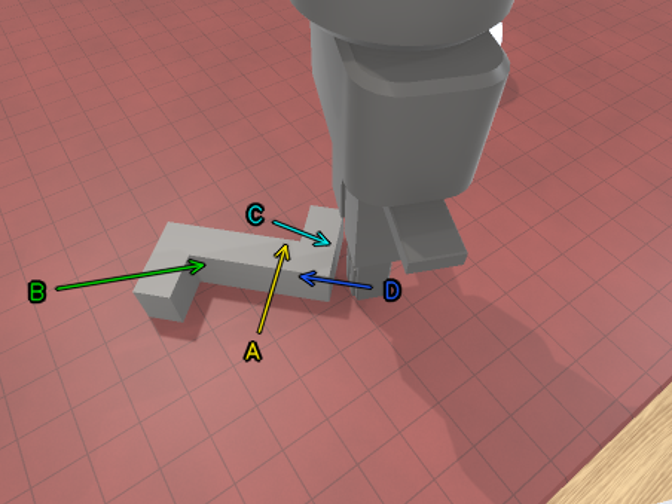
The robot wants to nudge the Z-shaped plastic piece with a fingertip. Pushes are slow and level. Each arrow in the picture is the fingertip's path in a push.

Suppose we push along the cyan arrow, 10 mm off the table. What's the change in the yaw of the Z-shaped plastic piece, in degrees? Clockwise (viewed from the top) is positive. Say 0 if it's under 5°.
15
